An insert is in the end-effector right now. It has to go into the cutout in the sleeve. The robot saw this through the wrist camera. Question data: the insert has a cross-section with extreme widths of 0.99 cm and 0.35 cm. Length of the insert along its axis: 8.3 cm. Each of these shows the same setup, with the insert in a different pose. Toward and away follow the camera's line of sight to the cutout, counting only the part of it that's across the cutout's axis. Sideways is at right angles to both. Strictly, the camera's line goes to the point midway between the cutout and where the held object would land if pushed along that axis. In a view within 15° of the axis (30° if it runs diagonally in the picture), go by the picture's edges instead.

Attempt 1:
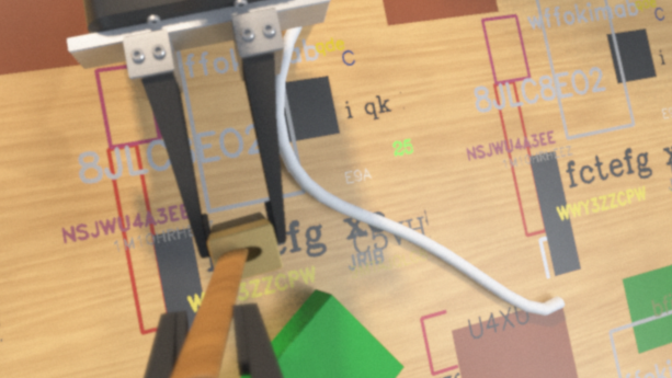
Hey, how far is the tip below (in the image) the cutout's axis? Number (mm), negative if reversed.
-0.1
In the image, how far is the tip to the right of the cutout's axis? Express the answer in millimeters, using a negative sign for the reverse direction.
-3.9
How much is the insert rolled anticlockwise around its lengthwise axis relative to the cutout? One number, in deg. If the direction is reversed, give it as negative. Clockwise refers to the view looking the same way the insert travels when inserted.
5
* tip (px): (233, 254)
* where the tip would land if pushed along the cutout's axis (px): (233, 254)

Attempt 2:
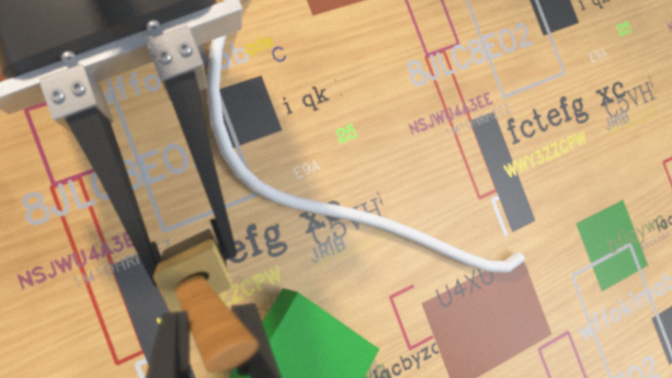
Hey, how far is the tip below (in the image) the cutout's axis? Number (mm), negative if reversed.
0.6
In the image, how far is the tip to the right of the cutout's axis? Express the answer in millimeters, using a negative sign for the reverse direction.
-1.4
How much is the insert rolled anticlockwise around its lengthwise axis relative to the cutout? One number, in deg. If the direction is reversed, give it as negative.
-1
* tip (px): (188, 284)
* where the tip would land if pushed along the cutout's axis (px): (188, 283)

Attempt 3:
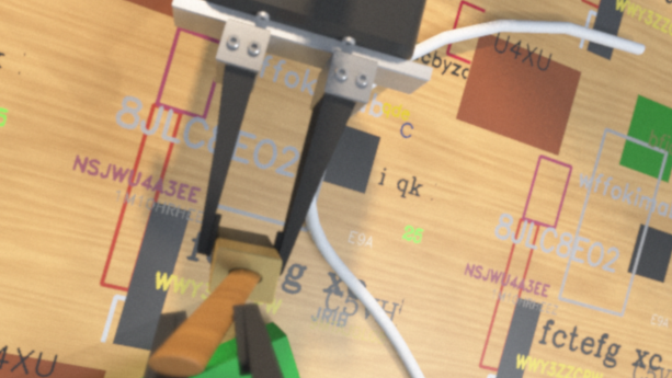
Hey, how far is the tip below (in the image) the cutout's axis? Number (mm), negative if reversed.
-0.6
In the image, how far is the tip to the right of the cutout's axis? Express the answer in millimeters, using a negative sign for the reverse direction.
0.1
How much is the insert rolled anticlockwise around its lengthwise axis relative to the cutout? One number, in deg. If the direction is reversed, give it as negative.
8
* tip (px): (245, 274)
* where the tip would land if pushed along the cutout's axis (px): (245, 274)

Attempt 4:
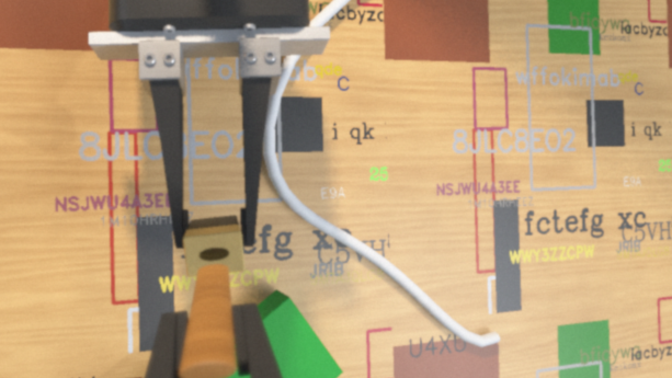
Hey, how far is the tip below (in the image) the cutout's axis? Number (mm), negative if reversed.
0.0
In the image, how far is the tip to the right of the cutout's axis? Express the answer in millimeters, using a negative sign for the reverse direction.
0.0
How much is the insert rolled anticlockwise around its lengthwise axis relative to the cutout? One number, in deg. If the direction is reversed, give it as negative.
0
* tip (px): (213, 269)
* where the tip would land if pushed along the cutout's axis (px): (214, 254)

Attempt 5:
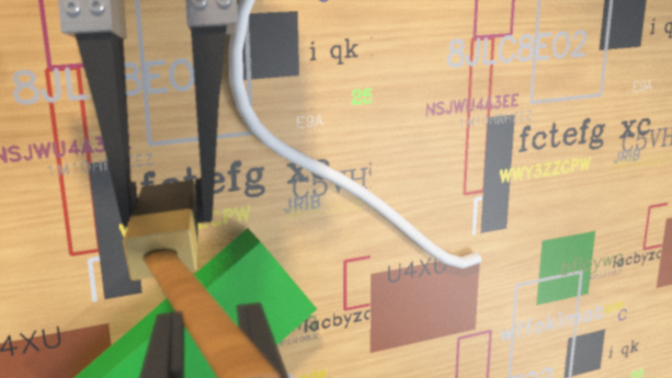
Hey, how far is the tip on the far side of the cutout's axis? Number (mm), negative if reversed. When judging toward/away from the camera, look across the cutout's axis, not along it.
-0.4
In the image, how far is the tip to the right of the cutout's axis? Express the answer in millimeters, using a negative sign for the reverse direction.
-0.1
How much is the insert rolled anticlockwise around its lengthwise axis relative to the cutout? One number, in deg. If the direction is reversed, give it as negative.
-2
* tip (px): (159, 256)
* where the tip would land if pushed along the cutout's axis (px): (159, 254)

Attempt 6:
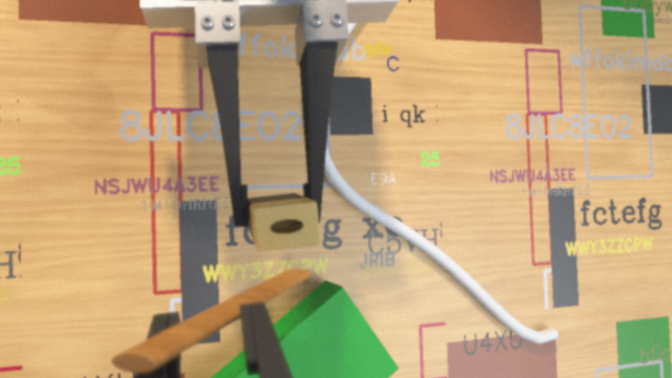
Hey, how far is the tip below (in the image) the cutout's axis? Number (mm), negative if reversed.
13.2
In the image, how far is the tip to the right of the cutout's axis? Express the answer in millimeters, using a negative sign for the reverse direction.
1.3
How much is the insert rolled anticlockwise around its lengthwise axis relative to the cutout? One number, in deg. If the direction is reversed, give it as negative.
0
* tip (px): (296, 274)
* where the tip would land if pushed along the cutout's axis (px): (290, 266)

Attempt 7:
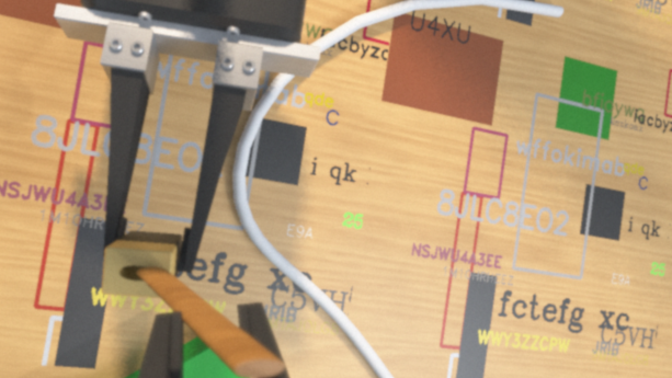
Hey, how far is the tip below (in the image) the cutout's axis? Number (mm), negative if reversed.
-0.6
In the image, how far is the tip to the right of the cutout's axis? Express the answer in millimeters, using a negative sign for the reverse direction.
5.0
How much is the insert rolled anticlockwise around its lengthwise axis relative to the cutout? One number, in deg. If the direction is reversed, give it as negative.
1
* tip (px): (152, 272)
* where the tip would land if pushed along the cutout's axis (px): (153, 271)

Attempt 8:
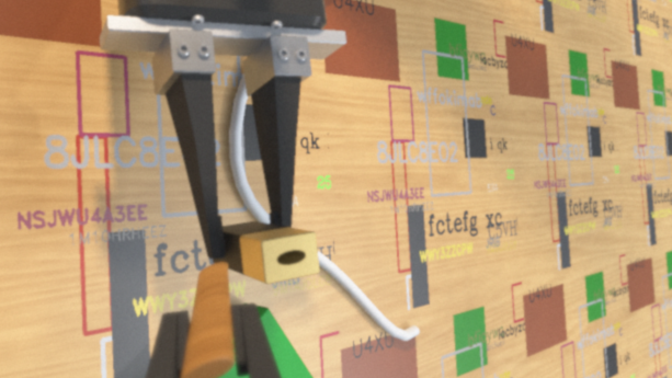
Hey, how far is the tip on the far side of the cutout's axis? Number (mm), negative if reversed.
-26.5
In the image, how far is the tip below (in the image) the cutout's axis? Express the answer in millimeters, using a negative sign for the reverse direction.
11.8
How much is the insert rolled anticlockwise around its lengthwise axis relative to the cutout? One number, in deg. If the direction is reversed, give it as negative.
17
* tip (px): (213, 269)
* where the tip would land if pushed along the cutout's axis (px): (211, 268)
